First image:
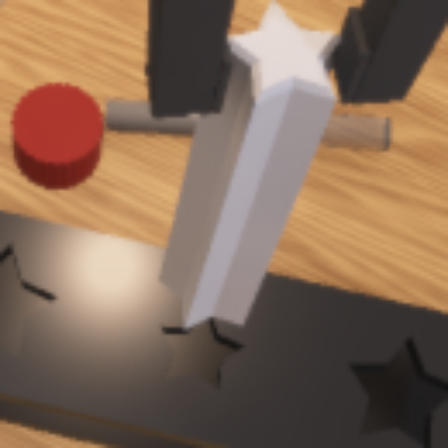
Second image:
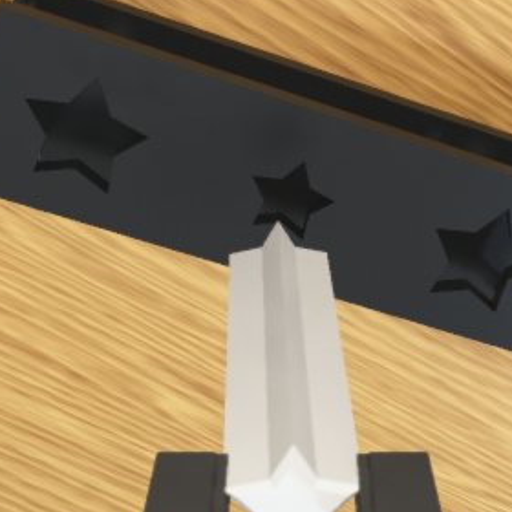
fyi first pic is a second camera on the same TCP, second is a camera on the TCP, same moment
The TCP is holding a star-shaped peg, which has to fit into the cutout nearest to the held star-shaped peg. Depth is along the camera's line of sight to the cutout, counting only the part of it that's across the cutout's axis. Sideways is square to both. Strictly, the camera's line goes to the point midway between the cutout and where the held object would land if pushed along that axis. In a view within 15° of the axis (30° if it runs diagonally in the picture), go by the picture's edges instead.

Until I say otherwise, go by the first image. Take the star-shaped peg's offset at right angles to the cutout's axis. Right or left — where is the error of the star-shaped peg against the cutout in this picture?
Left

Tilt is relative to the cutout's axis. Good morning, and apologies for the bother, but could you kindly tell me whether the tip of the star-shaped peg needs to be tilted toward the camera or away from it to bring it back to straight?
Away

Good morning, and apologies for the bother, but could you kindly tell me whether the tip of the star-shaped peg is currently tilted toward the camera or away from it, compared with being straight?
Toward

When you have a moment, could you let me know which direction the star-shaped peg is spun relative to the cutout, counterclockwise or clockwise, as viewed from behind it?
Counterclockwise
